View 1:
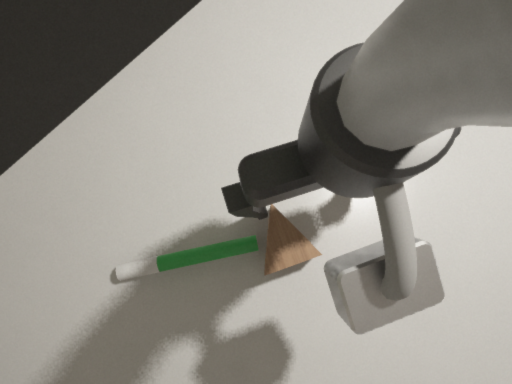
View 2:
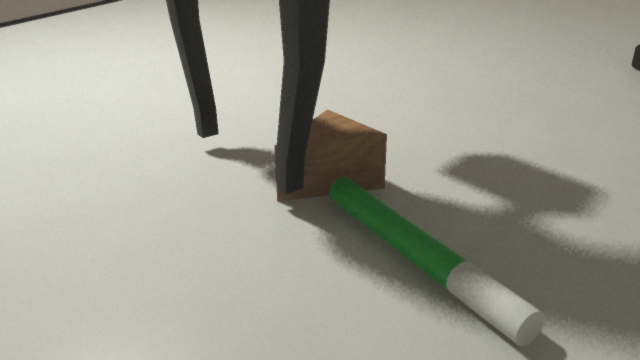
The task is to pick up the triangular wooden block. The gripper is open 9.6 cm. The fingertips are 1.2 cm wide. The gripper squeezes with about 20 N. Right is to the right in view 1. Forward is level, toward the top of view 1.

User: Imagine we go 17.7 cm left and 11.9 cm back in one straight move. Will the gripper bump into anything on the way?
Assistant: Yes.
